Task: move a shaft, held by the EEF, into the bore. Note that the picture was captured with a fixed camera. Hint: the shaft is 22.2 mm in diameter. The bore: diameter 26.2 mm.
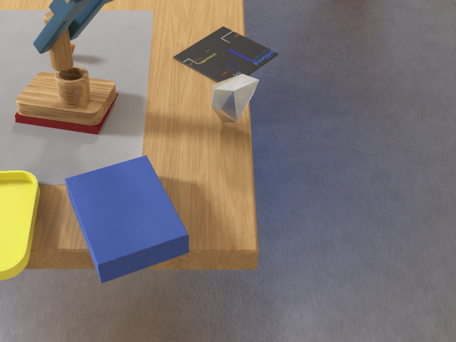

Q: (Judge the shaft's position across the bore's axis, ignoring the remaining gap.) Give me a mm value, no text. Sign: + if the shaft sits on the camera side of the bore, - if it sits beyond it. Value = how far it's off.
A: -4.2
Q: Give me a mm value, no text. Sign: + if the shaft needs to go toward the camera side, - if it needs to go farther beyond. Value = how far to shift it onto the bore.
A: 4.2
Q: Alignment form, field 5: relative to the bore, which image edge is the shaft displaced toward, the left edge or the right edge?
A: Left edge
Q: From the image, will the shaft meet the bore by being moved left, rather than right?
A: No
